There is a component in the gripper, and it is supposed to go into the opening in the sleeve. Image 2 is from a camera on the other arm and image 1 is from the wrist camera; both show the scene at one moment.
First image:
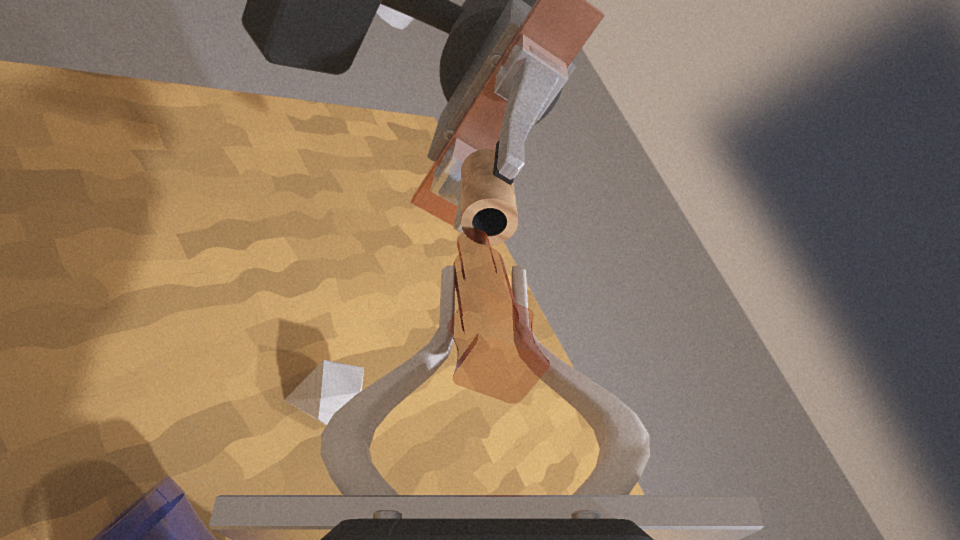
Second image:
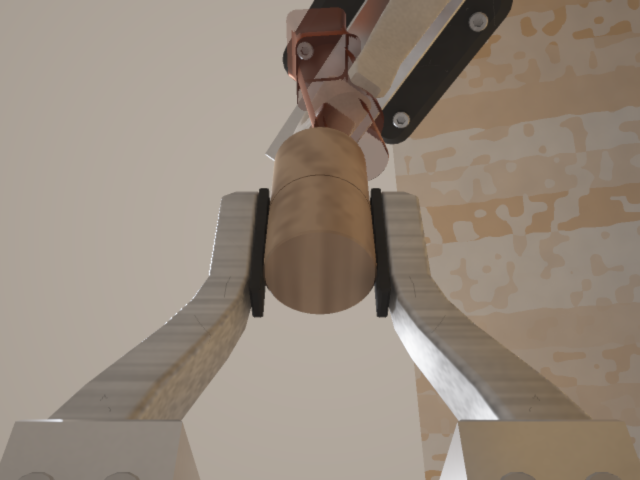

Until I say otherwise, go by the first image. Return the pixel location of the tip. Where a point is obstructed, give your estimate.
[472, 241]
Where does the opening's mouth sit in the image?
[489, 222]
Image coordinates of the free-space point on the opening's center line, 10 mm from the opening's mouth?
[491, 244]
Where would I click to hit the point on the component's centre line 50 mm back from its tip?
[499, 360]
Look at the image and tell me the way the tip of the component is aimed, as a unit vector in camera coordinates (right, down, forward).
[-0.12, -0.54, 0.83]
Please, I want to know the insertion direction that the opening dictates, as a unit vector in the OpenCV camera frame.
[-0.02, -0.65, 0.76]
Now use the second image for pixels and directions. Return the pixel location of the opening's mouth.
[319, 167]
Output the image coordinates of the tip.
[363, 161]
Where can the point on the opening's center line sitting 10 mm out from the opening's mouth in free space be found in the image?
[319, 138]
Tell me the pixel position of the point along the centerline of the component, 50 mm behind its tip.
[318, 50]
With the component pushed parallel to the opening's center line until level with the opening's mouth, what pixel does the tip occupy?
[364, 163]
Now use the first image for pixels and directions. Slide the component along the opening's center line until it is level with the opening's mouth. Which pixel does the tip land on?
[472, 240]
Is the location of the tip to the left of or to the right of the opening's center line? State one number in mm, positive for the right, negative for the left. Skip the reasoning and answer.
-5
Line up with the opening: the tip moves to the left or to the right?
right
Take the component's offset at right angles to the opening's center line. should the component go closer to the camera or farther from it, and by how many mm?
closer to the camera, 6 mm
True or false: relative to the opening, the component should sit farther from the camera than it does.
False
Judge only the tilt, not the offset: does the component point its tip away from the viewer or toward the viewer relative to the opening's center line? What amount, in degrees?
away, 7 deg
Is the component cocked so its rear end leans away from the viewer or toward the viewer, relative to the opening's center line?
toward
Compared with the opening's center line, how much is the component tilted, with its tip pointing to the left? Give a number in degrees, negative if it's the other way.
+6
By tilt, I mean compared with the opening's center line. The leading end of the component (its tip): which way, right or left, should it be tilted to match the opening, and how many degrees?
Right, 6°
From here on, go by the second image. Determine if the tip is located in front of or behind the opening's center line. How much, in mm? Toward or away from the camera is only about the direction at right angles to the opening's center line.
0 mm
